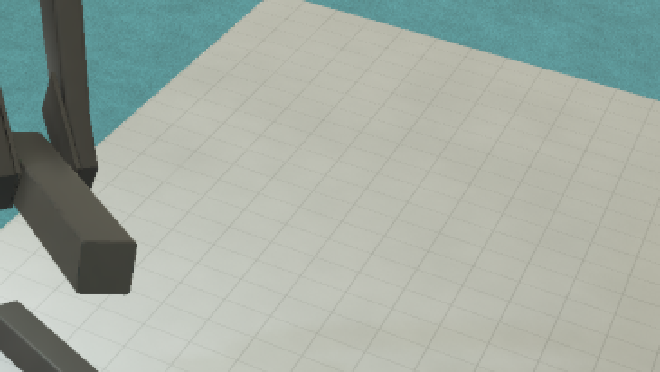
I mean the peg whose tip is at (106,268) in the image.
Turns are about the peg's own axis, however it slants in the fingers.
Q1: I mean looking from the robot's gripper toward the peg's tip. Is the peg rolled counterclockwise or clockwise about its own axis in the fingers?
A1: Counterclockwise
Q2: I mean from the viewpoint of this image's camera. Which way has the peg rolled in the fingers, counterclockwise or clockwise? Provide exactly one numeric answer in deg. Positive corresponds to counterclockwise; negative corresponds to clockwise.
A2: -8
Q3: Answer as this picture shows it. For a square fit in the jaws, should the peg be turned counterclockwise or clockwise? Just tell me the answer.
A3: Counterclockwise
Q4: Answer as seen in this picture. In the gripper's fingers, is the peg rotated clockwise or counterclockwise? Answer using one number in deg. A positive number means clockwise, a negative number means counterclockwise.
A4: 8
